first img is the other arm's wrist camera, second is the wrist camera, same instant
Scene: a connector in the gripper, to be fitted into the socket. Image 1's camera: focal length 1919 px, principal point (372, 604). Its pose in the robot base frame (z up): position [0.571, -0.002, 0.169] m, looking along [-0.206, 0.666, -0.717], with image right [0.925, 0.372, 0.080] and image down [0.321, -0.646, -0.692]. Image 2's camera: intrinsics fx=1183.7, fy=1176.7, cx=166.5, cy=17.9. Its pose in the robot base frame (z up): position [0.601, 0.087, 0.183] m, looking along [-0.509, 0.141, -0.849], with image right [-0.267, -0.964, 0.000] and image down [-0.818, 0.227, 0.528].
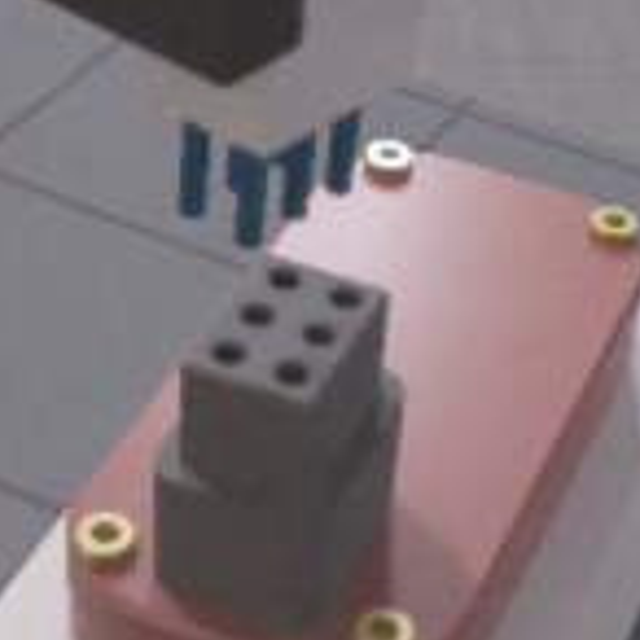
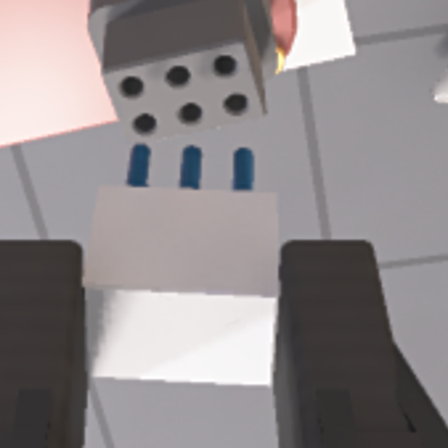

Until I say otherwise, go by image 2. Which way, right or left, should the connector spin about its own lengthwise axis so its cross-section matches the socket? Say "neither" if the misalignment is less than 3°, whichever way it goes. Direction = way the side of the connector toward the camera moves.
Left

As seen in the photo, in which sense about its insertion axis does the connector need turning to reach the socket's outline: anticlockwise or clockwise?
anticlockwise

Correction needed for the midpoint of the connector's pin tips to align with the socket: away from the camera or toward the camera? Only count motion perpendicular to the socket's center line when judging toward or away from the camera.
Toward

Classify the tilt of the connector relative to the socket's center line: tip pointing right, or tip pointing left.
Right

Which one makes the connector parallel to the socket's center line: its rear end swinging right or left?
Right

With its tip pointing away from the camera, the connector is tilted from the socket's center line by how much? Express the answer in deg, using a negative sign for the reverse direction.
0

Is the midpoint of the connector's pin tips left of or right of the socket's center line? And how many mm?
Right, 0.5 mm
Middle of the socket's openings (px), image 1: (288, 324)
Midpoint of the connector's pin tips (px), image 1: (266, 200)
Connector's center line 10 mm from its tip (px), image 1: (277, 71)
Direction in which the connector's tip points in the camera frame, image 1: [-0.12, 0.73, 0.68]
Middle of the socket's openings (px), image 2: (184, 95)
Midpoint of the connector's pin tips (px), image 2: (191, 173)
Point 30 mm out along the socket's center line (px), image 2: (189, 301)
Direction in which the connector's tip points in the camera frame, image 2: [0.07, -0.53, 0.85]
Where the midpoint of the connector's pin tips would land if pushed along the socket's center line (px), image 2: (190, 112)
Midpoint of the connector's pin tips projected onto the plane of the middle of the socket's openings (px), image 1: (260, 315)
